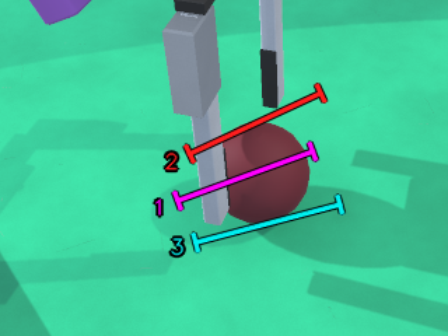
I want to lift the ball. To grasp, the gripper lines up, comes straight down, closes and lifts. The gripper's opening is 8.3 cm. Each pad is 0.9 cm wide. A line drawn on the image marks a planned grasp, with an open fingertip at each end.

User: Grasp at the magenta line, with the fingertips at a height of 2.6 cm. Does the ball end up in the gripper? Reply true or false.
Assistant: true
